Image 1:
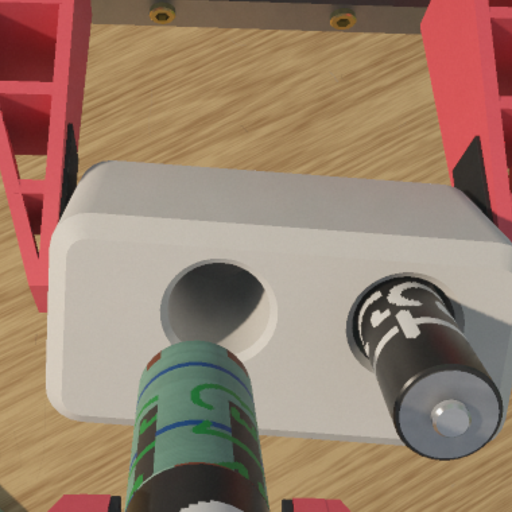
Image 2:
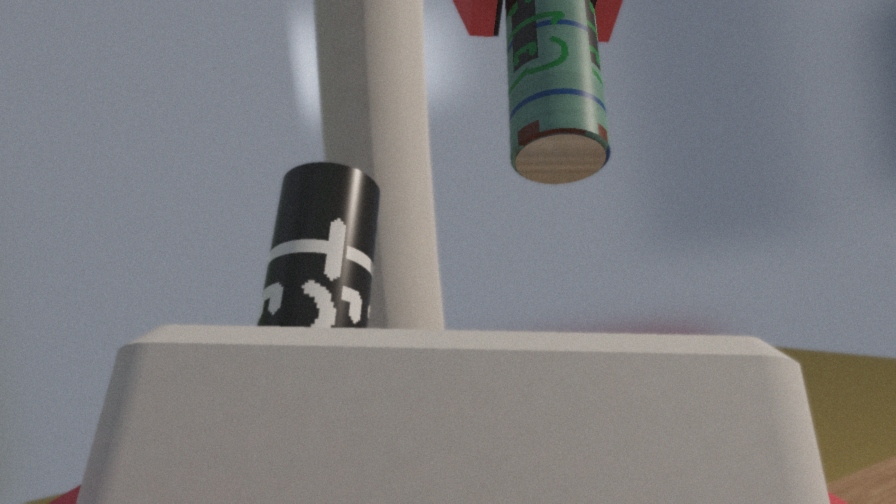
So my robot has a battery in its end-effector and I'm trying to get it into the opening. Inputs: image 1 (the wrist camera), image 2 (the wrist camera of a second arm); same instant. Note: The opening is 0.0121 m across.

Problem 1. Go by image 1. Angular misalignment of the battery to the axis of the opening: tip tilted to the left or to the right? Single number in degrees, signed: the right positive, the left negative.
-1
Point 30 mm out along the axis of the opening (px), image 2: (531, 107)
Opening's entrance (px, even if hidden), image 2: (539, 361)
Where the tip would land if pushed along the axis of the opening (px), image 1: (197, 296)
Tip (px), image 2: (560, 160)
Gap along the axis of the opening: 21.3 mm
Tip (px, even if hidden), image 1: (195, 390)
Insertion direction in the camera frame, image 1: [0.02, -0.27, 0.96]
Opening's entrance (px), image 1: (218, 313)
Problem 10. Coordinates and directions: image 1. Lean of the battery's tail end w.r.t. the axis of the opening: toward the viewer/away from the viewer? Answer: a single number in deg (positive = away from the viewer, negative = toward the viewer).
-1
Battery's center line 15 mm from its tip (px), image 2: (552, 51)
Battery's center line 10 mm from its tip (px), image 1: (196, 451)
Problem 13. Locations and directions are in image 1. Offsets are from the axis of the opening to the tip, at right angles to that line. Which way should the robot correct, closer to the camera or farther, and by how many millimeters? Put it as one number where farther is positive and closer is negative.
+2.1 mm
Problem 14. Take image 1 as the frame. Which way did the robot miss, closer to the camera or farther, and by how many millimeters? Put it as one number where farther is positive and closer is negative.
-2.1 mm
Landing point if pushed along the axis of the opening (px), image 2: (570, 355)
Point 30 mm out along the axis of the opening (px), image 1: (223, 467)
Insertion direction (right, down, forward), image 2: [-0.03, 0.89, -0.45]
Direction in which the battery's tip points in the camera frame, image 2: [-0.01, 0.90, -0.43]
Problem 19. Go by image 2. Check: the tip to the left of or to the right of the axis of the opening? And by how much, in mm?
2.8 mm right
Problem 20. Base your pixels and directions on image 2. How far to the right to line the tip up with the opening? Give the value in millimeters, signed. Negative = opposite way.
-2.8
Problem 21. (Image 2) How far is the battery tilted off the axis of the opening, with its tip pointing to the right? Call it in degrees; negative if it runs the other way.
1
